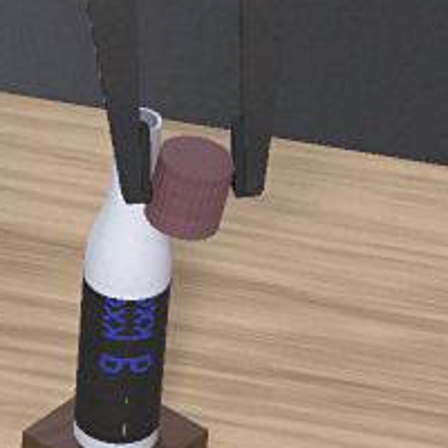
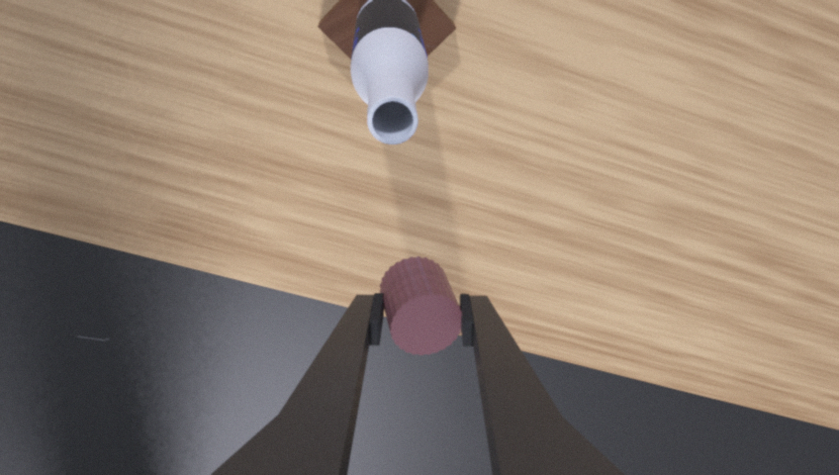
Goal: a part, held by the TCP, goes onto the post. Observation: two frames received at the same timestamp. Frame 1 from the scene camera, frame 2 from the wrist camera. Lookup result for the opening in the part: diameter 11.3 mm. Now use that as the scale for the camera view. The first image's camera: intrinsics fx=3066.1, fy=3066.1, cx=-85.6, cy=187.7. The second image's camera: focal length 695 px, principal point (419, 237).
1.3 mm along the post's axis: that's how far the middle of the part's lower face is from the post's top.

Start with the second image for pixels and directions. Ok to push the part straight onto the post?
No. Swing the part's back end 8° left, pivoting on its leading end. Move the part 1.9 mm left and 39.8 mm towards the camera. Then push it straight on.

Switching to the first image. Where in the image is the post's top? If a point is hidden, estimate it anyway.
(138, 119)

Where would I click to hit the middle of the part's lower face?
(181, 218)

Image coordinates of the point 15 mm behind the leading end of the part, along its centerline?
(197, 158)

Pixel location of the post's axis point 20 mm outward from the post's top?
(144, 41)

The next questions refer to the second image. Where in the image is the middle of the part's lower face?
(413, 285)

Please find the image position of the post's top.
(392, 121)

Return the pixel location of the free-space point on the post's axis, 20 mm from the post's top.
(394, 158)

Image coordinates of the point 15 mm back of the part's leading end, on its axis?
(426, 324)

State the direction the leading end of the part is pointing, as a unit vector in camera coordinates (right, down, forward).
[-0.20, -0.49, 0.85]

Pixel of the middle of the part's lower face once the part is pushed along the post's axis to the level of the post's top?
(413, 282)

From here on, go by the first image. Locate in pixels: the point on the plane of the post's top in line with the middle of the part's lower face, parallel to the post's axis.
(181, 223)
